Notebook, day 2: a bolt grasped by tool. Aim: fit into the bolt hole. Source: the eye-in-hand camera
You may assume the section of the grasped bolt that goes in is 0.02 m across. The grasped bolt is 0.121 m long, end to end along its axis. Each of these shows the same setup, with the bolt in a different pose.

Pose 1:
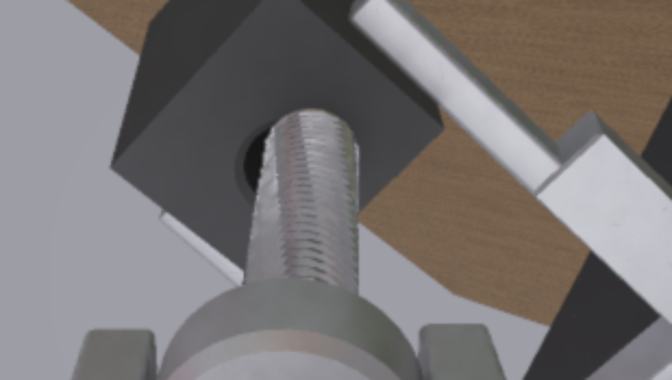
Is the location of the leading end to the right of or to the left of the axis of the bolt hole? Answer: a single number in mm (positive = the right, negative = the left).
5
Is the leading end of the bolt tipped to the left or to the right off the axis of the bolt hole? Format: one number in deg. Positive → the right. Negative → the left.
3
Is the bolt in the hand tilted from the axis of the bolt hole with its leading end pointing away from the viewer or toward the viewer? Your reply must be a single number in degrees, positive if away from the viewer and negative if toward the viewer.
4

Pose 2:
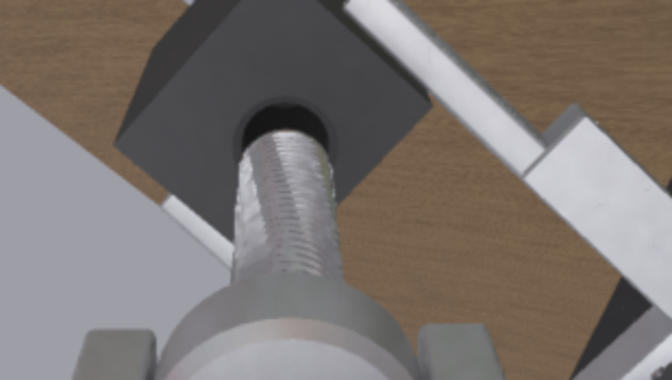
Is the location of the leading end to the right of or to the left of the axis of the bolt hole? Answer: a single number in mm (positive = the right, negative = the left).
0
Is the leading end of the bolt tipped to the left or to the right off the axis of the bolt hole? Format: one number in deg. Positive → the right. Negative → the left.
0
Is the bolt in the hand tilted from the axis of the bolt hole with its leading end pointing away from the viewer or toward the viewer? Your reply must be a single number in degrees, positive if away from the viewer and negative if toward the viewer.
0

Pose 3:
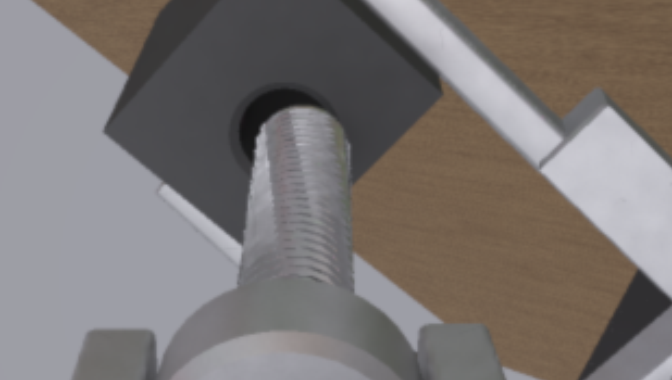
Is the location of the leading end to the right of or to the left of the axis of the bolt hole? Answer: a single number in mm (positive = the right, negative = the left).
4
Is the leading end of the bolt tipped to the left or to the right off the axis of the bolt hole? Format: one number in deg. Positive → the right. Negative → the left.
0
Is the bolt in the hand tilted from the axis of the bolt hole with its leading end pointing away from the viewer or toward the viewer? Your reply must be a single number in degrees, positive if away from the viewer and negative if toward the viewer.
0
